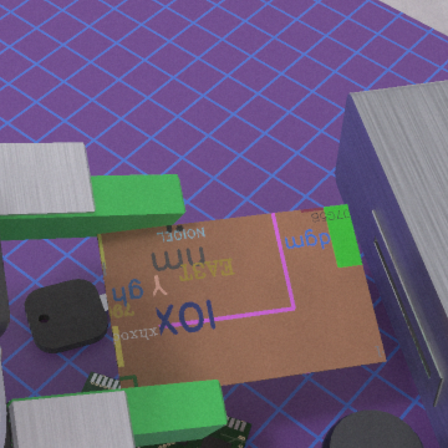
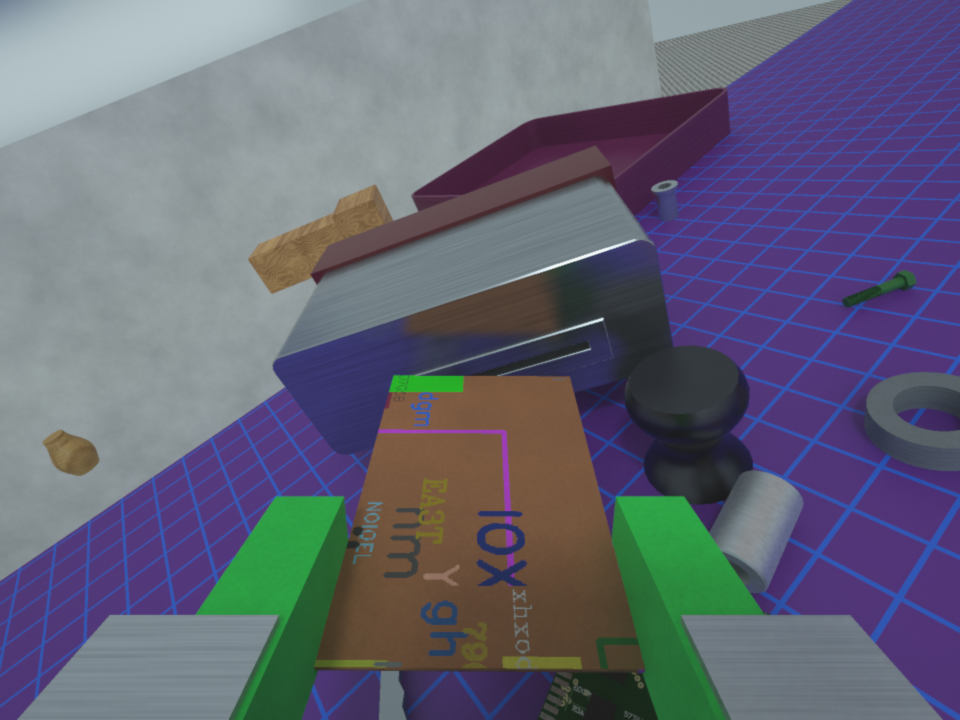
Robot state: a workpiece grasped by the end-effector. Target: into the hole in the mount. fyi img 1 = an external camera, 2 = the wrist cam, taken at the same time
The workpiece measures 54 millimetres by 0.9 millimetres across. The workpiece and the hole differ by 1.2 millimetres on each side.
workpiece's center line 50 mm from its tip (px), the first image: [219, 300]
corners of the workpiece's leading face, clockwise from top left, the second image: [398, 375], [565, 376], [564, 378], [398, 377]
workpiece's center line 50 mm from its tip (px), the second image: [480, 501]
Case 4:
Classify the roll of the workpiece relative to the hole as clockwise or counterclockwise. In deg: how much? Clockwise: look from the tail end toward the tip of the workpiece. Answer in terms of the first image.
clockwise, 20.2°
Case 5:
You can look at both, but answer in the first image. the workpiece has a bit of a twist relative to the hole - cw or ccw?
cw
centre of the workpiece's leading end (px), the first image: [366, 280]
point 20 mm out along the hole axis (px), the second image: [508, 409]
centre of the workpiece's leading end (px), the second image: [481, 376]
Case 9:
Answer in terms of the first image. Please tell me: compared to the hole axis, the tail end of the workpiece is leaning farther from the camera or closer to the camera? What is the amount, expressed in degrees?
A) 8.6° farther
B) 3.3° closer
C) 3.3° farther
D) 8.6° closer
B
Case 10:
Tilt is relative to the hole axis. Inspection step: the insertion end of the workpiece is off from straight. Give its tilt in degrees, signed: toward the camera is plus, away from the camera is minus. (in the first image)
-3.3°
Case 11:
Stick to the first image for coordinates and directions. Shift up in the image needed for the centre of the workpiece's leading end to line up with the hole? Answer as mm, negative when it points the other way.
-9.2
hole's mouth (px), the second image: [505, 369]
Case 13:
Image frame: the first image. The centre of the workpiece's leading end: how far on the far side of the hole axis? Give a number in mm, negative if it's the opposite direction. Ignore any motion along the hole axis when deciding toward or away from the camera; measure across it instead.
-3.2
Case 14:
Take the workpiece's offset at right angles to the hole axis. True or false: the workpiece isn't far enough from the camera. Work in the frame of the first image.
True
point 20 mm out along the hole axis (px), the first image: [343, 313]
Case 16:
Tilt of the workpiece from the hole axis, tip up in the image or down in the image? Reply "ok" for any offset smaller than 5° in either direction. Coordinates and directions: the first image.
ok
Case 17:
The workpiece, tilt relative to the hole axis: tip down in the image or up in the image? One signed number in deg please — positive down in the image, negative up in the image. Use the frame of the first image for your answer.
1.3
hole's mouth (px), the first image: [400, 304]
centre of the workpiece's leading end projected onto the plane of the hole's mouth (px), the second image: [481, 356]
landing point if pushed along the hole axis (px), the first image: [398, 275]
